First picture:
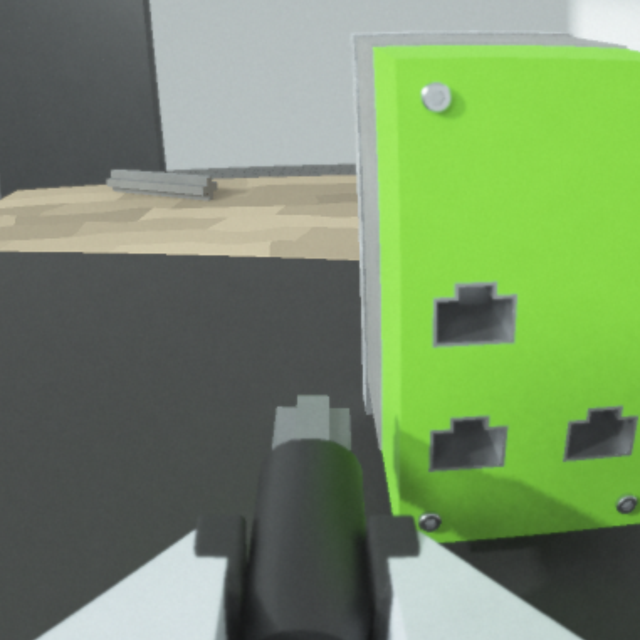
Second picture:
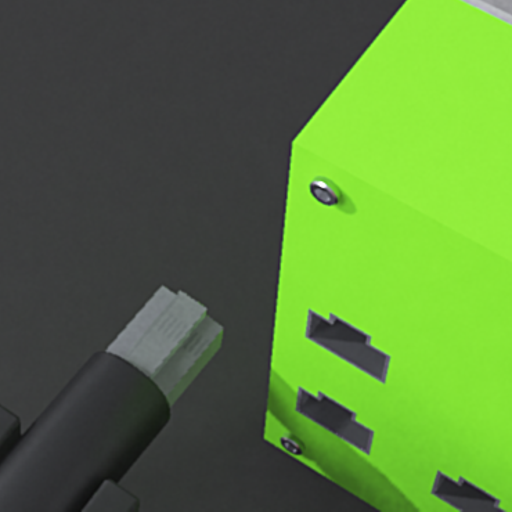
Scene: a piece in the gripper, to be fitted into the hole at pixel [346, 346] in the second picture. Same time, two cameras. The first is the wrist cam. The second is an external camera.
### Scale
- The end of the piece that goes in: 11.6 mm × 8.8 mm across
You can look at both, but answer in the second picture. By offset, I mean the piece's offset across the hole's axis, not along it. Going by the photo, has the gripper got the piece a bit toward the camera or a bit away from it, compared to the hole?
A bit away from the camera, 22.9 mm.
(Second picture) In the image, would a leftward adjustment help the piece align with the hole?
No
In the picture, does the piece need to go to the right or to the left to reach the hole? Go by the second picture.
It needs to go to the right.
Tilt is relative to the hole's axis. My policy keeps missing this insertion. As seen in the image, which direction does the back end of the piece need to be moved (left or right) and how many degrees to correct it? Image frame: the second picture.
Right, 2 degrees
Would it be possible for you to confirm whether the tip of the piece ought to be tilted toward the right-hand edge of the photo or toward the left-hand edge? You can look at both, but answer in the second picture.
It ought to be tilted toward the left-hand edge.
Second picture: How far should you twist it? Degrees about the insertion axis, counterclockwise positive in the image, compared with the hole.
+4
